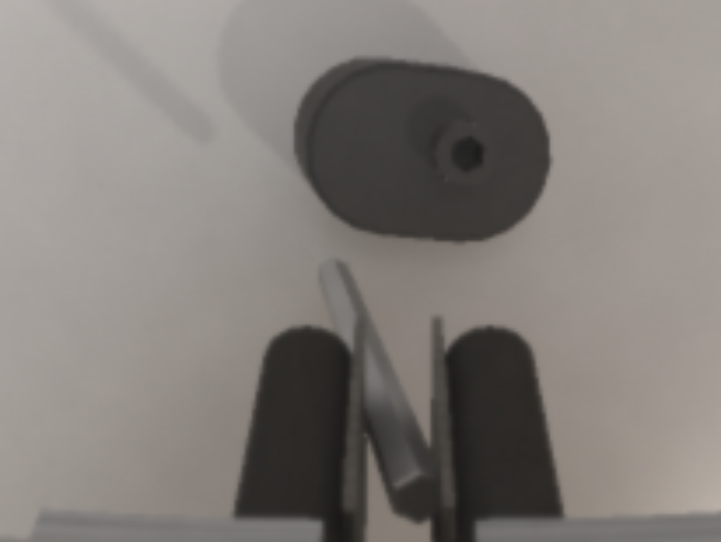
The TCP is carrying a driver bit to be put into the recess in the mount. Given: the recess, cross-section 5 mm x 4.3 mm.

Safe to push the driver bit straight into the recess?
Not yet. Swing the driver bit's rear end 2 degrees to the right, pivoting on its tip. Turn it 7 degrees clockwise, as seen from its rear end. Shift the driver bit 18.3 mm to the right and 15.0 mm toward the top of the picture. Then slide it straight in.

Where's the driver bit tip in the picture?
(332, 272)

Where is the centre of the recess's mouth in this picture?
(467, 154)

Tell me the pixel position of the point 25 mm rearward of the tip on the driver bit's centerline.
(350, 319)

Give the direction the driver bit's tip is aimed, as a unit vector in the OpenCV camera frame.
[-0.13, -0.07, 0.99]

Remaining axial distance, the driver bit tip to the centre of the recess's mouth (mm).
Hard to tell from nearly end-on: roughly 0 to 12 mm. A look from the side would settle it.

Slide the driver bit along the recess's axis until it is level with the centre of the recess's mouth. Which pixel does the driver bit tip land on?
(331, 270)
